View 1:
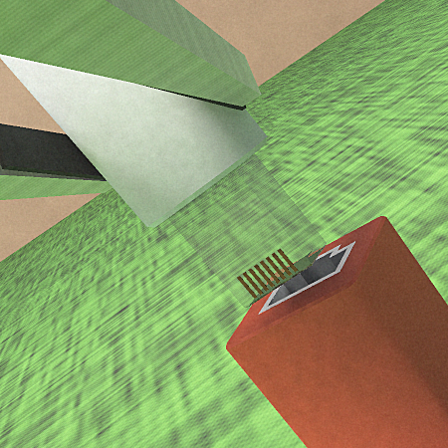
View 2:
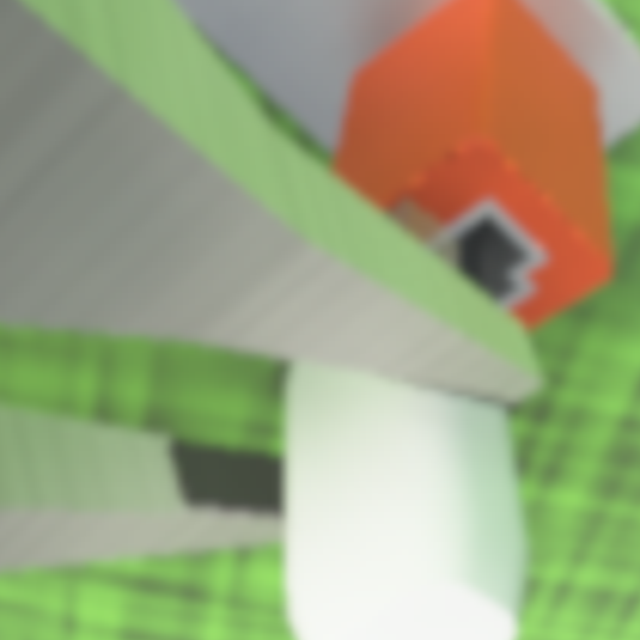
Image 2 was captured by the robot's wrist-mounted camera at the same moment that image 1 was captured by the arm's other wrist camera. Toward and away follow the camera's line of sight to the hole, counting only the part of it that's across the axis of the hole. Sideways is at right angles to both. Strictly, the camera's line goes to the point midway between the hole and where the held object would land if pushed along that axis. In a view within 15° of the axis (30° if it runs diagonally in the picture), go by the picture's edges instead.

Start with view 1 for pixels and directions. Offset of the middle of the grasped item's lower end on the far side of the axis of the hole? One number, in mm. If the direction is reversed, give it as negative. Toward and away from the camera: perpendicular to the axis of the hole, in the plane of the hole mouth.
-8.5
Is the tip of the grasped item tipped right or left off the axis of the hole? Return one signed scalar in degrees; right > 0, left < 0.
+2
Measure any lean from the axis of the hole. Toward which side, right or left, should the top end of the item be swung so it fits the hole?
right
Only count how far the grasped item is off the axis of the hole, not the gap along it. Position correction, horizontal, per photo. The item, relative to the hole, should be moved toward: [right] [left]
Right
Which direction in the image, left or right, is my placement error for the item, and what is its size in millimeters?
Left, 2.1 mm
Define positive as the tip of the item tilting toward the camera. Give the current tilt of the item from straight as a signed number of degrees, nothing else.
5
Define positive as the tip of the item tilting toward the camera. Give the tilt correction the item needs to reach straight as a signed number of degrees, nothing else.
-5
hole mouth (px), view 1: (307,277)
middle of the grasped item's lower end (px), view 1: (287,276)
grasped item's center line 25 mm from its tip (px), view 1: (157,120)
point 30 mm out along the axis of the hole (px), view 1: (172,97)
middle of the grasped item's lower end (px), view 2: (385,253)
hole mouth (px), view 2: (464,266)
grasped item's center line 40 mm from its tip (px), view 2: (406,577)
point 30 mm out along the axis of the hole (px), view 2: (457,488)
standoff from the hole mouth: 4.0 mm
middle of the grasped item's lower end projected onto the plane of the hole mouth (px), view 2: (388,227)
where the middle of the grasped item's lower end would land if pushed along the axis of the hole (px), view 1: (305,300)
